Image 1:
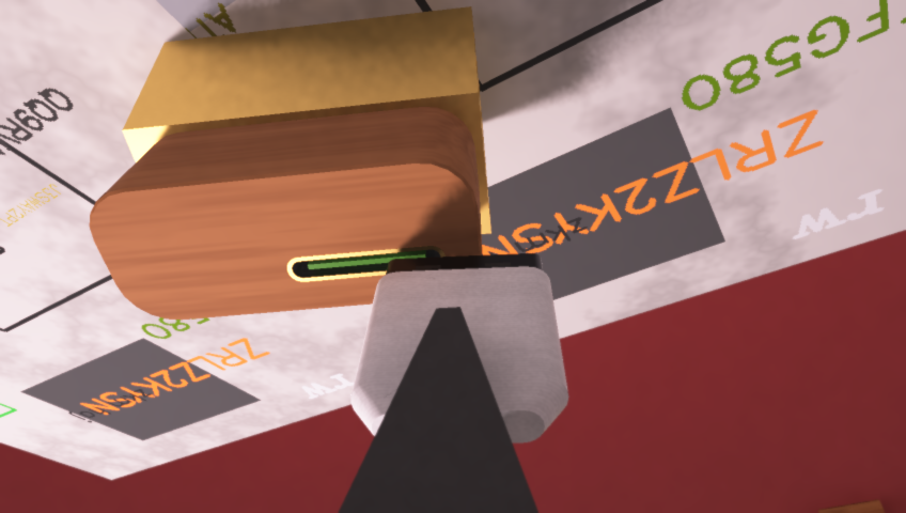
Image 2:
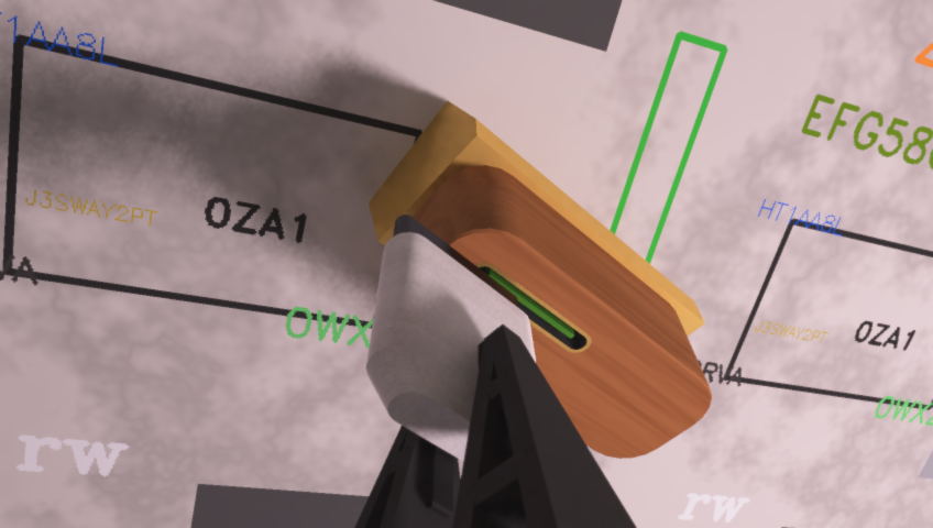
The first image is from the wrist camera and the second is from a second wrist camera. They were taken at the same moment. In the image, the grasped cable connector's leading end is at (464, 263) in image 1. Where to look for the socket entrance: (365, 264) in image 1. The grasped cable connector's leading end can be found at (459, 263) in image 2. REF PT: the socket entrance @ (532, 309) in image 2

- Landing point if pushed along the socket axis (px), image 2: (459, 256)
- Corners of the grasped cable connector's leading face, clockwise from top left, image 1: (388, 258), (539, 252), (539, 268), (390, 274)

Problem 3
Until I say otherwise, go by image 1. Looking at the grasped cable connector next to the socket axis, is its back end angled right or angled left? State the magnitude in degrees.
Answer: Left, 1°
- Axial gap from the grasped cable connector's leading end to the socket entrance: 3 mm
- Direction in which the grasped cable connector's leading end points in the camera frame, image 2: [-0.02, -0.58, 0.82]
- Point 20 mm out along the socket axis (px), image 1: (353, 320)

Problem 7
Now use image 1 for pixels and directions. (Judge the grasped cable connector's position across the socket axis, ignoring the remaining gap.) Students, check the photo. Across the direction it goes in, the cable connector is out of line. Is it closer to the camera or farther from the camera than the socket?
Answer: Closer
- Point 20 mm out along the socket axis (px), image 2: (541, 371)
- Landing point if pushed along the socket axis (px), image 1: (463, 256)
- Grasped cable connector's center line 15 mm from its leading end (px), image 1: (462, 305)
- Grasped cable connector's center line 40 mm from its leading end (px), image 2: (461, 406)

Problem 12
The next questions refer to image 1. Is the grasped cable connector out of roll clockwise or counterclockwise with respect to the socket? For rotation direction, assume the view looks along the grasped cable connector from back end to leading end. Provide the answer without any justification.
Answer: Clockwise

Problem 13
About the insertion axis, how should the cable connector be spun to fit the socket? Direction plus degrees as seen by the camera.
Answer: CCW 2°
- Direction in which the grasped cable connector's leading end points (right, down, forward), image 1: [0.04, -0.55, 0.84]

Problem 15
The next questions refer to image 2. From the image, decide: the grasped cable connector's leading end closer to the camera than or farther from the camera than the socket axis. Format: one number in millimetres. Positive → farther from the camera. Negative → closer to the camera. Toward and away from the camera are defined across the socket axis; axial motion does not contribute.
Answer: -16

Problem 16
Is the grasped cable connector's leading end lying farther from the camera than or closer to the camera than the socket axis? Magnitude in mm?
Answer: Closer, 16 mm

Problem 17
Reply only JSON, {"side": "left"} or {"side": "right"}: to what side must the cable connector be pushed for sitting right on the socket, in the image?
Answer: {"side": "right"}

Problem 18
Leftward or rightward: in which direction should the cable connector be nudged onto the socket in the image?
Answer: Rightward
